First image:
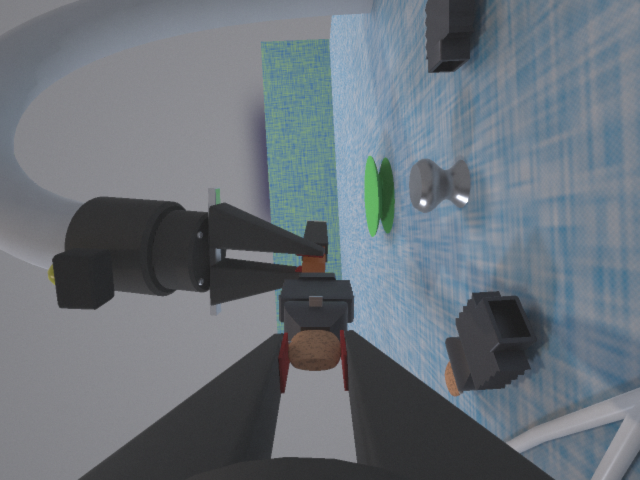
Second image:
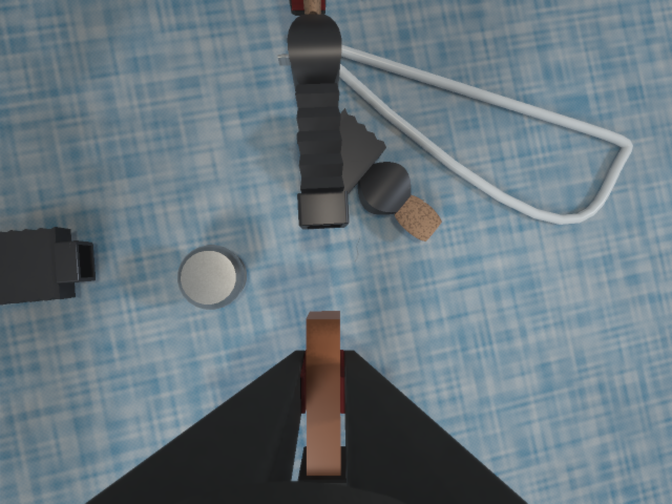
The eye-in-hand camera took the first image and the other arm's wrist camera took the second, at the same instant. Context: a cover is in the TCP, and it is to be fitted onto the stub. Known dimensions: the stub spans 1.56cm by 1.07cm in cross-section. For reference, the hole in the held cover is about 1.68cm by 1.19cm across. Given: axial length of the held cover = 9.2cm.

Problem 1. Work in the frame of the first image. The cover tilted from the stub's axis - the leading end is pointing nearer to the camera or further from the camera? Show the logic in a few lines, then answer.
If it were straight, the cover would be seen about 20° from end-on
It's seen about 17° from end-on
Its tail end leans 20 - 17 = 3° nearer to the camera, so its leading end points further from the camera
=> further
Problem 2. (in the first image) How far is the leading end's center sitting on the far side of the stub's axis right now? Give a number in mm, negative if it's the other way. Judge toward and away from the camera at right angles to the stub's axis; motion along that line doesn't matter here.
0.0
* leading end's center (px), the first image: (317, 285)
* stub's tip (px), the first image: (313, 270)
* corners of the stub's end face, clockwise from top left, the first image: (302, 262), (325, 263), (324, 278), (301, 277)
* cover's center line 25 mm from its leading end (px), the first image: (316, 299)
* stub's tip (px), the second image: (324, 314)
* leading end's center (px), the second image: (324, 226)
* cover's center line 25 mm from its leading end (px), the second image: (320, 153)
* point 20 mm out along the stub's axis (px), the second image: (323, 254)
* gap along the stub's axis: 29.4 mm
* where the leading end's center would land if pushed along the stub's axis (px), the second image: (324, 313)
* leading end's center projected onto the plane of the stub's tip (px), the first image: (317, 270)
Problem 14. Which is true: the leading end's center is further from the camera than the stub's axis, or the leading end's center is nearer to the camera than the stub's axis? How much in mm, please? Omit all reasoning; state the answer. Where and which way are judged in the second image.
2.8 mm further
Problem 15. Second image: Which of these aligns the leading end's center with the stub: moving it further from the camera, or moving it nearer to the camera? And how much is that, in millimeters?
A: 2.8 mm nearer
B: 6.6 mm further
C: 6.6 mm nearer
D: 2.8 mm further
A
